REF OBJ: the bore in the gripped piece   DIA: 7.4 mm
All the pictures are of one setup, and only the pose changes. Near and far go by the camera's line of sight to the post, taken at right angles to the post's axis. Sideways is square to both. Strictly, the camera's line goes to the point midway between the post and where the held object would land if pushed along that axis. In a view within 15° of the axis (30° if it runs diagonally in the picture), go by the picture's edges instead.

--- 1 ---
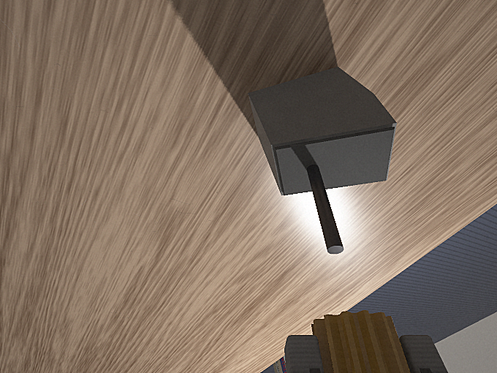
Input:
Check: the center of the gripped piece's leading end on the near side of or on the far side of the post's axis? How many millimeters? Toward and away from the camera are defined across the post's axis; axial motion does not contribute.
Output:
0.0 mm
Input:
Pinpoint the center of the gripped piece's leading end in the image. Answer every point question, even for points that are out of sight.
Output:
(350, 322)

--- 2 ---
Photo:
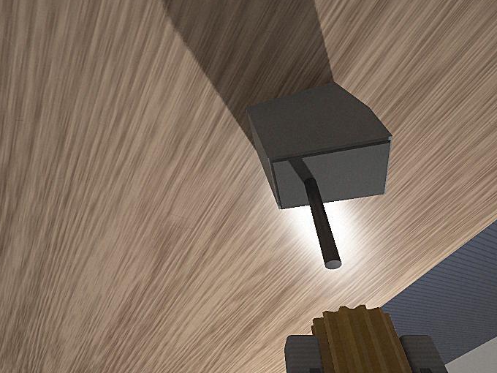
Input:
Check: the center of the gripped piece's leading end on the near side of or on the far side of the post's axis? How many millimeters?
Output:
0.0 mm
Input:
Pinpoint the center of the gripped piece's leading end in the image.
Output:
(349, 322)

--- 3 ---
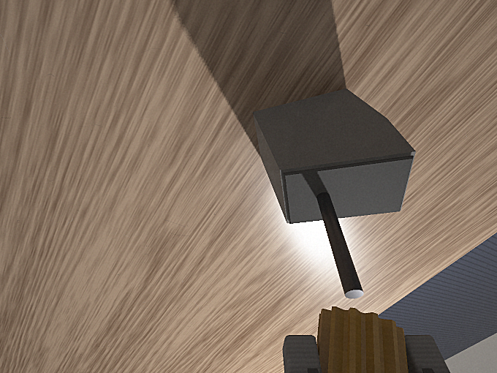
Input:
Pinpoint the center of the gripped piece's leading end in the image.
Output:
(359, 322)

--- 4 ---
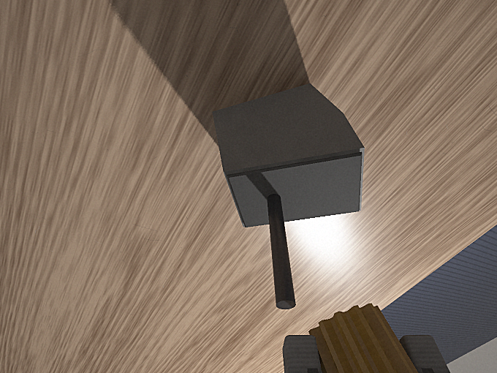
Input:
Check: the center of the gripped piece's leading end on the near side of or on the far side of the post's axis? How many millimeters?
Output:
10.4 mm to the far side
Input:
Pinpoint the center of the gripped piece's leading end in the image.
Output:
(342, 322)

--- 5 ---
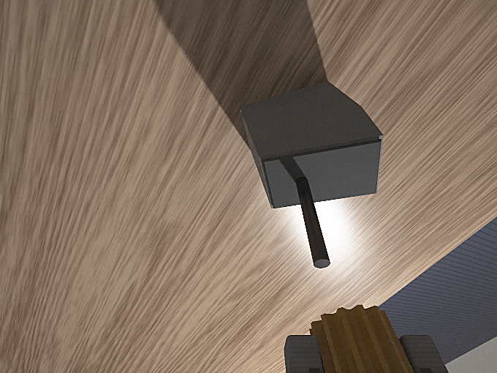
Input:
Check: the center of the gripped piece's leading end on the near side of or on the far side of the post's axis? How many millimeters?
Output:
1.7 mm to the far side
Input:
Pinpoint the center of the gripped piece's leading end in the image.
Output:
(347, 322)

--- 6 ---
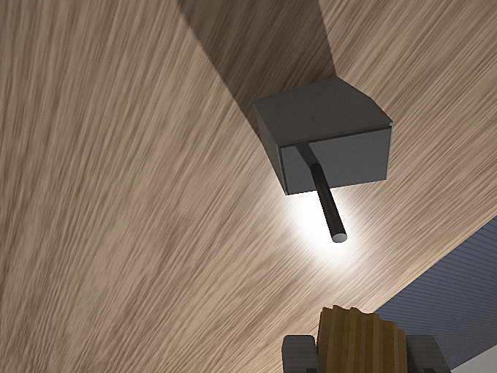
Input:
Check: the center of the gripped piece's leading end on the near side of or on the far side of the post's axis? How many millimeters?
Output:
1.5 mm to the far side
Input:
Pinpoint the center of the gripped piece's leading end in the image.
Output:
(360, 323)

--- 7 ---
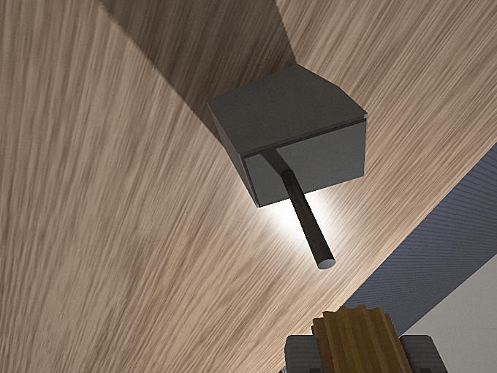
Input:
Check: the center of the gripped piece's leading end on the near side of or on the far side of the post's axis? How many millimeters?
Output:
12.4 mm to the far side
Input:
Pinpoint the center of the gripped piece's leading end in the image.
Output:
(349, 322)

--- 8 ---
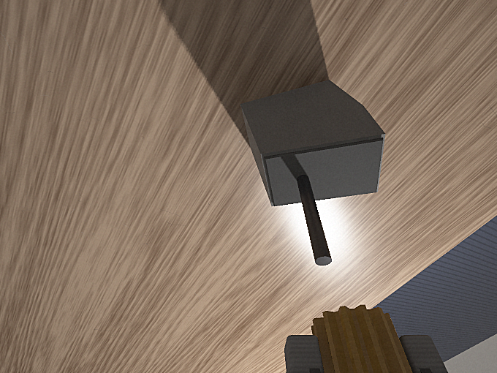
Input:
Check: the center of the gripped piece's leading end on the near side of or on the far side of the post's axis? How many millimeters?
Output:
3.1 mm to the far side
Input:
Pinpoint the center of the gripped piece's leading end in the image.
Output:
(349, 322)
